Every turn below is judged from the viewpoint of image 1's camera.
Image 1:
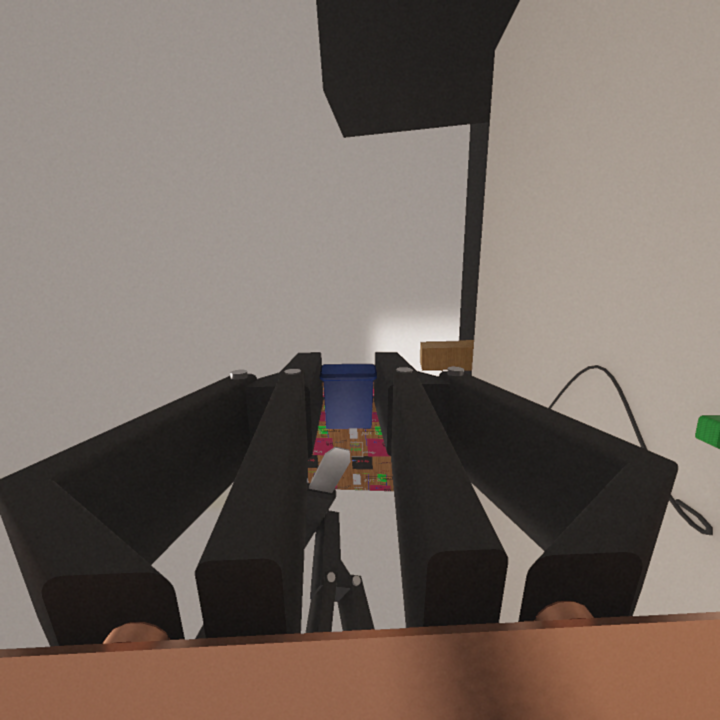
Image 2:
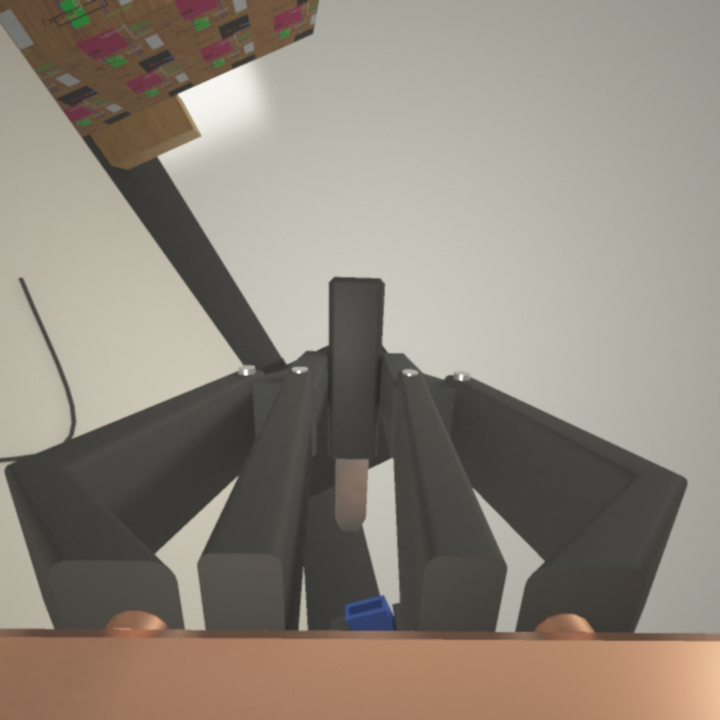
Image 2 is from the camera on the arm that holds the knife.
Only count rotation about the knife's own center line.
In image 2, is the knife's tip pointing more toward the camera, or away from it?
away
